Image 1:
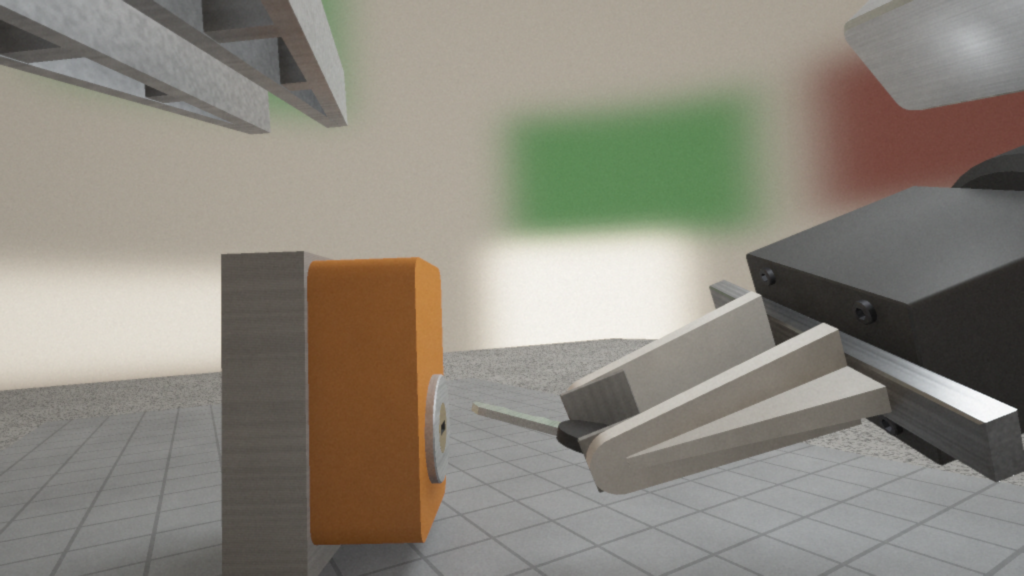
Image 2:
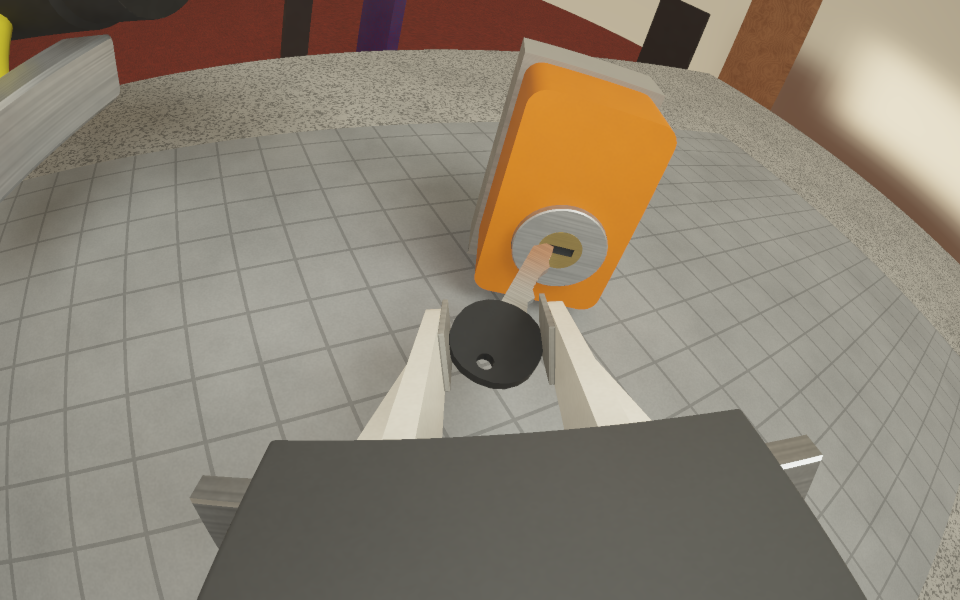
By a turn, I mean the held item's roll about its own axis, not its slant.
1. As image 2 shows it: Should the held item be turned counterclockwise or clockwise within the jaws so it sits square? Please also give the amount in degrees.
Counterclockwise, 14°
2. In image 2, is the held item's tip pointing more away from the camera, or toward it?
Away
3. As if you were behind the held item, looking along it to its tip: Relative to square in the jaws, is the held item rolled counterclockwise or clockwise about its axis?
Clockwise
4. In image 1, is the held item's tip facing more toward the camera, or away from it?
Away
